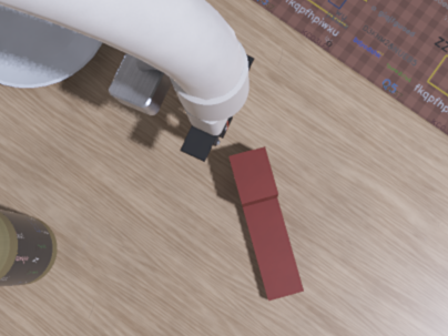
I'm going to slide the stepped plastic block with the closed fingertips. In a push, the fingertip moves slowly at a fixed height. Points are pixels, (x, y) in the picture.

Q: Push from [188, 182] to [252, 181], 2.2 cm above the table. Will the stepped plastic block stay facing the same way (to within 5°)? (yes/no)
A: no
